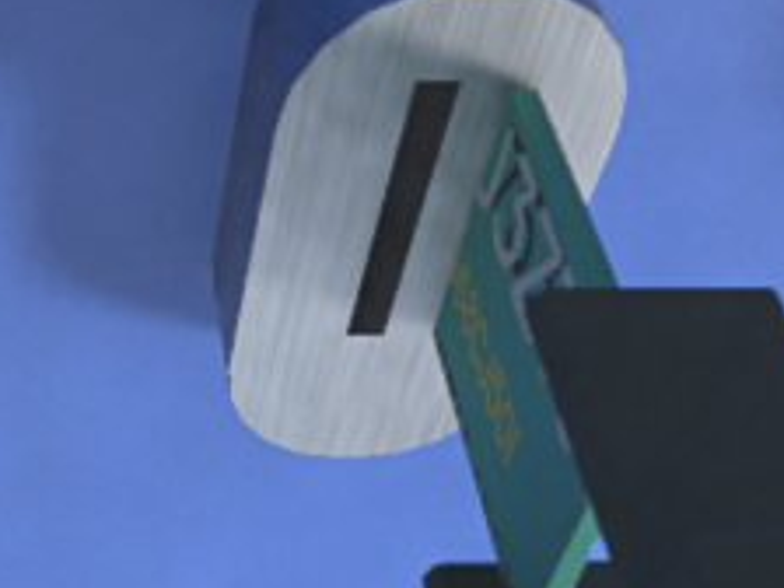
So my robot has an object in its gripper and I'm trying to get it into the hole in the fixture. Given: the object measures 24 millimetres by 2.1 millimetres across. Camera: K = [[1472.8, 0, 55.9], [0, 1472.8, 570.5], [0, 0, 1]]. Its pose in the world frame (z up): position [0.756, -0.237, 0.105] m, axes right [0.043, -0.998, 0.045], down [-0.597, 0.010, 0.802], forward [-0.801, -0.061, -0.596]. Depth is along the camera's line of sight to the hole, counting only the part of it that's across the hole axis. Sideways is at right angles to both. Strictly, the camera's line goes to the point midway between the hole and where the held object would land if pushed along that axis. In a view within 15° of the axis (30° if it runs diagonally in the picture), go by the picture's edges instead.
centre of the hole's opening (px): (398, 219)
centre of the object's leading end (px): (480, 219)
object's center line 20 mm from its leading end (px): (542, 402)
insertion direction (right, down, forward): [-0.04, -0.80, 0.60]
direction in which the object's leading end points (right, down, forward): [-0.04, -0.79, 0.61]

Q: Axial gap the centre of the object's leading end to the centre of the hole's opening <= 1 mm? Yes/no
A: yes
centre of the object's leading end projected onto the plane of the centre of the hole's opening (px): (479, 216)

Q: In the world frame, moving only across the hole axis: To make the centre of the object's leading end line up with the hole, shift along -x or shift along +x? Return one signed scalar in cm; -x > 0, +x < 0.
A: 0.03

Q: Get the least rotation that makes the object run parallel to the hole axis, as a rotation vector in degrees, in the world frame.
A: [0, -1, 0]

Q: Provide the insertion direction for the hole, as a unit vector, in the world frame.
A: [0.00, 0.00, -1.00]

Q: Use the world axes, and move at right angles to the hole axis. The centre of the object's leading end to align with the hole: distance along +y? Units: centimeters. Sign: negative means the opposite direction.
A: 0.64

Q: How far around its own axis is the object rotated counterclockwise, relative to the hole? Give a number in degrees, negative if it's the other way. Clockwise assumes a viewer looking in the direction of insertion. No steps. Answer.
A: 0

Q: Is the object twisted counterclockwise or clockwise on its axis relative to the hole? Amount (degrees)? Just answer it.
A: 0 deg

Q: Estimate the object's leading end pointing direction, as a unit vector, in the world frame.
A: [-0.02, 0.00, -1.00]
